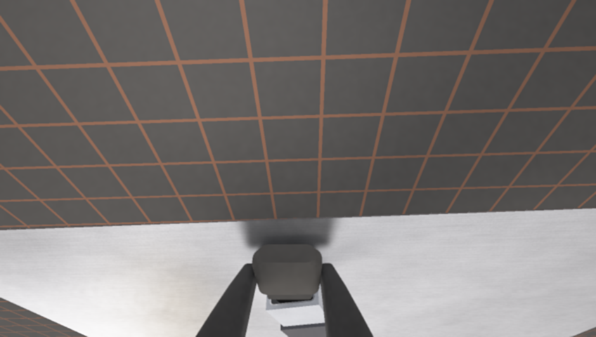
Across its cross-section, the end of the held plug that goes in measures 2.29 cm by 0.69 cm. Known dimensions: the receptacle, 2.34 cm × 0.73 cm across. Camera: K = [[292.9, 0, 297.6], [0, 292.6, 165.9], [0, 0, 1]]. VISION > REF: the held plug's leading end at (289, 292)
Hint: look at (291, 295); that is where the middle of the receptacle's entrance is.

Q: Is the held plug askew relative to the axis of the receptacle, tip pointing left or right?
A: left

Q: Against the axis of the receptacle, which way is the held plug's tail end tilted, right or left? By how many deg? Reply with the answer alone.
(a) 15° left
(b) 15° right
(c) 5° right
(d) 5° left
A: b
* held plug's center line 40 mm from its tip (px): (287, 257)
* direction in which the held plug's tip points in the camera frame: [0.01, 0.69, 0.73]
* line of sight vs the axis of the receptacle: 25°
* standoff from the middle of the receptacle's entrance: 4.3 mm
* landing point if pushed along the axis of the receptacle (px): (292, 295)
